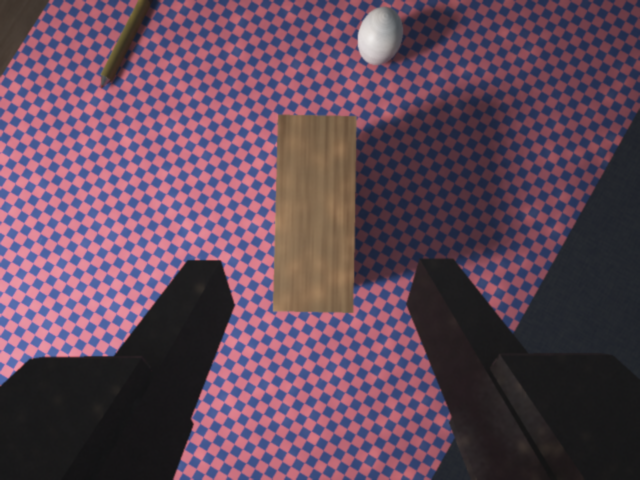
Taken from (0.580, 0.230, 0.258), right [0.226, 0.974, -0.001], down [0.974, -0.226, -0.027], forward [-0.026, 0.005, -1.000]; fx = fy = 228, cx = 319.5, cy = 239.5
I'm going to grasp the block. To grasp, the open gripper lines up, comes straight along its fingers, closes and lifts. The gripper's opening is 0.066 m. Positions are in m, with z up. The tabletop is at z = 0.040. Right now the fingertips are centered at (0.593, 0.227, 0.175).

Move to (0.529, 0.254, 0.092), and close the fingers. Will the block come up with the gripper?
No.

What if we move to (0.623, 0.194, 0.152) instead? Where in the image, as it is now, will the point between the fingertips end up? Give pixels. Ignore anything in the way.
(264, 354)

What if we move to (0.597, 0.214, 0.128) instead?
(299, 281)

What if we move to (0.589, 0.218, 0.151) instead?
(300, 271)

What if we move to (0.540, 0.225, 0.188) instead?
(276, 123)

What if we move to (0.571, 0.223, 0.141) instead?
(304, 232)

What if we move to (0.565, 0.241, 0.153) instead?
(335, 210)

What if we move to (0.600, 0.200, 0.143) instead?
(271, 299)
